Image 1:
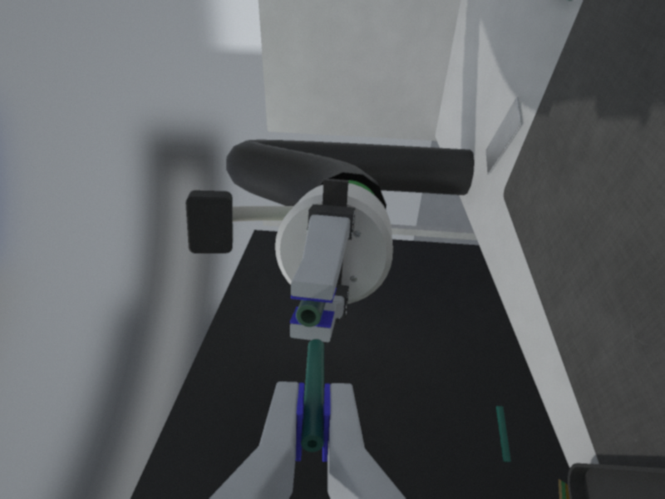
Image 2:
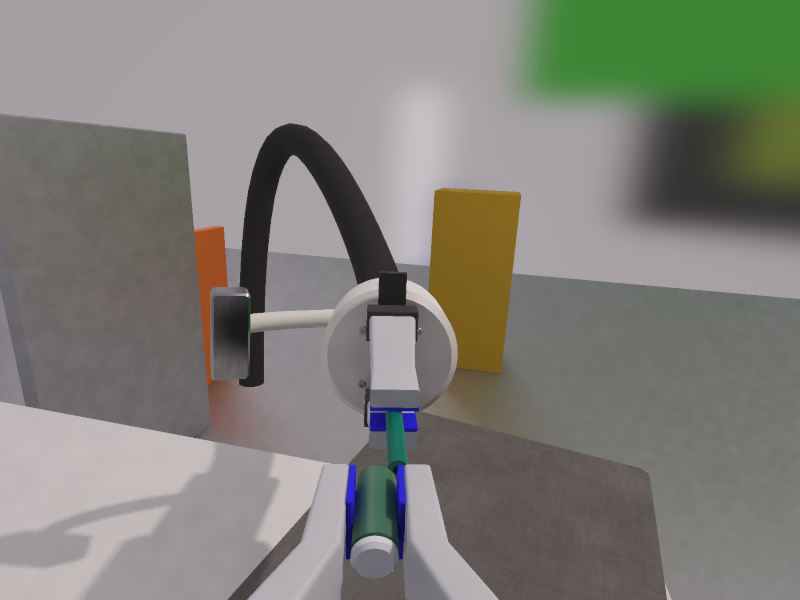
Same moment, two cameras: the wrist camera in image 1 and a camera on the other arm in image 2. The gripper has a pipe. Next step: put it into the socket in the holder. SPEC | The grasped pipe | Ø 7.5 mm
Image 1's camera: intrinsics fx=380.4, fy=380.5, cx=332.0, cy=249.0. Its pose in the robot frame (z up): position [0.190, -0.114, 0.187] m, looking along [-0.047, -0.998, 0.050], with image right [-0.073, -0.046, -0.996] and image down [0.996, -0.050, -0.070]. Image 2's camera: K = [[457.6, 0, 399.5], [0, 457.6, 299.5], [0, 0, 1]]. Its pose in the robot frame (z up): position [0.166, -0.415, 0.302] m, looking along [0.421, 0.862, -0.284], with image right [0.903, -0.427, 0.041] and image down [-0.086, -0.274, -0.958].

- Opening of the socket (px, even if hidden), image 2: [376, 480]
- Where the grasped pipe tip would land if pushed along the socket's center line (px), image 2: [399, 497]
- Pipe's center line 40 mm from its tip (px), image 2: [394, 418]
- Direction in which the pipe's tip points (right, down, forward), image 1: [-0.02, -0.35, 0.94]
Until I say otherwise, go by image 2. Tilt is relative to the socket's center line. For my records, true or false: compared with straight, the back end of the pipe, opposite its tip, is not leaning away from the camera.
False
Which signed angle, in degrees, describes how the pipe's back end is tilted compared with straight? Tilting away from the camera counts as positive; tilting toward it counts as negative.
+8°
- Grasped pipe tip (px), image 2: [397, 470]
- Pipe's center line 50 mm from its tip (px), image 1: [312, 430]
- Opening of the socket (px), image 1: [308, 316]
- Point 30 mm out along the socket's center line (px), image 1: [294, 352]
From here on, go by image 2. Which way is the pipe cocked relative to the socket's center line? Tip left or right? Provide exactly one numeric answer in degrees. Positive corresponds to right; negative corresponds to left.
1
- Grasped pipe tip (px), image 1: [316, 345]
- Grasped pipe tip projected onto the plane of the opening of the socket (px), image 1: [320, 331]
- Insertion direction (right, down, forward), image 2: [0.03, 0.34, -0.94]
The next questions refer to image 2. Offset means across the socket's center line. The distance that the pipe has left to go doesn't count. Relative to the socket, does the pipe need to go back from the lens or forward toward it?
Forward toward the lens, 6.7 mm.
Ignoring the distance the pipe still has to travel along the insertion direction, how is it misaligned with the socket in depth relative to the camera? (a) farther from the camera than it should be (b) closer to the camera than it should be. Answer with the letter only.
a
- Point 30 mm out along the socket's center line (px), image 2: [377, 424]
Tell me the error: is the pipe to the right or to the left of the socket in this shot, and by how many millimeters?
To the right, 7.2 millimeters
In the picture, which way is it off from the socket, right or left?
right
